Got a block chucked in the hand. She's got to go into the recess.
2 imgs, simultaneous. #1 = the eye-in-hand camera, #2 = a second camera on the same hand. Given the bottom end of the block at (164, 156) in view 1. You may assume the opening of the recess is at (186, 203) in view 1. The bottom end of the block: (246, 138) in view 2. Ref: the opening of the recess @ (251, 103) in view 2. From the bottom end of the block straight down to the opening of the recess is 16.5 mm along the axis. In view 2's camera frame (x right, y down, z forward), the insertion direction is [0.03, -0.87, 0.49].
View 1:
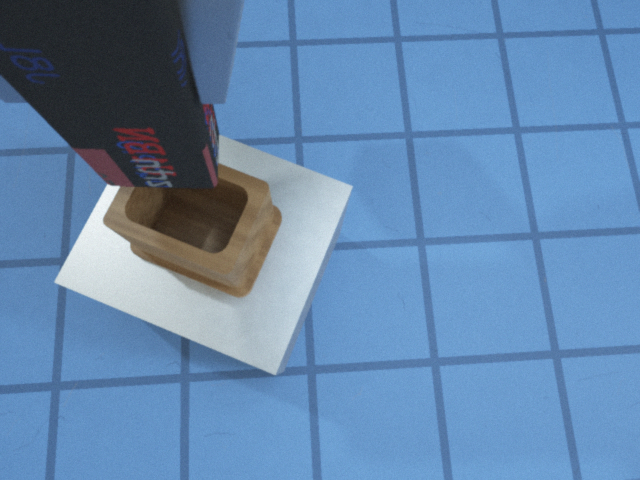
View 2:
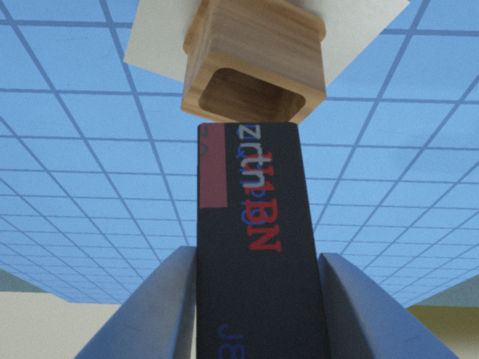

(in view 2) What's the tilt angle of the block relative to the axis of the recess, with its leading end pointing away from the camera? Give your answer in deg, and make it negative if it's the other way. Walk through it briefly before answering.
Leading end at (246, 138)
30 mm back along its center line: (253, 255)
If it were straight, that would be at (243, 253)
The difference has a component of 1.8 px away from the camera
At about 1.46 px/mm, that's 1.8 / 1.46 = 1.2 mm
Its rear end leans asin(1.2 / 30) = 2° that way, so its leading end points toward the camera
Answer: -2

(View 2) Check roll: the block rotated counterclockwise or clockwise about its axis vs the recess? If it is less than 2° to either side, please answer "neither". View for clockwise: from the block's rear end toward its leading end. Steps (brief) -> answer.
Across its leading end, its midline runs from (201, 138) to (290, 137)
Matched to the recess, that would run from (204, 128) to (284, 147)
So it's rolled about 23° counterclockwise
Answer: counterclockwise

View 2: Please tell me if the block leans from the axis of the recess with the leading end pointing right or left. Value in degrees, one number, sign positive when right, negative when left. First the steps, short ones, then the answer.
Leading end at (246, 138)
30 mm back along its center line: (253, 255)
If it were straight, that would be at (243, 253)
The difference has a component of 10.8 px right
At about 4.68 px/mm, that's 10.8 / 4.68 = 2.3 mm
Its rear end leans asin(2.3 / 30) = 4° that way, so its leading end points left
Answer: -4

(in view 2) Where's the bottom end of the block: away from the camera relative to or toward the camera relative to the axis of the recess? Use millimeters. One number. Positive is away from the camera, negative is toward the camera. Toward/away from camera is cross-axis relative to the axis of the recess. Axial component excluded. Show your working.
View 2: leading end at (246, 138), recess at (251, 103)
View 1: leading end at (164, 156), recess at (186, 203)
Let g be the gap along the axis, d the offset away from view 2's camera, and s the offset to the right in view 2
s ≈ -1.2 mm
In view 2 it looks 8.7 mm out along the axis: 0.75 g + 0.66 d = 8.7
In view 1 it looks 11.3 mm out along the axis: 0.38 g - 0.77 d - 0.51 s = 11.3
Solving: g = 16.6 mm, d = -5.7 mm
Answer: -5.7

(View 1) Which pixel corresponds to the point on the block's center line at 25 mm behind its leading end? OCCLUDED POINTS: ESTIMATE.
(135, 103)

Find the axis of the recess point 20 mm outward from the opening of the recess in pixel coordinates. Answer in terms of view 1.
(165, 174)

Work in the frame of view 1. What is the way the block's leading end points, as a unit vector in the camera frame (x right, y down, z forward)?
[-0.11, 0.21, 0.97]

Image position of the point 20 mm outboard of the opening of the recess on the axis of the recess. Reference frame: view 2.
(250, 162)

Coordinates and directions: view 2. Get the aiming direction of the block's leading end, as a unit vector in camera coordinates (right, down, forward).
[-0.05, -0.89, 0.46]

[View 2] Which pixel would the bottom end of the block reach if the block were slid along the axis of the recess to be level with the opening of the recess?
(247, 89)

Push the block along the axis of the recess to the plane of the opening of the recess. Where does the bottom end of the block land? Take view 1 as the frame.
(182, 182)

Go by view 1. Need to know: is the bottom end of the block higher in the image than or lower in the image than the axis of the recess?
higher
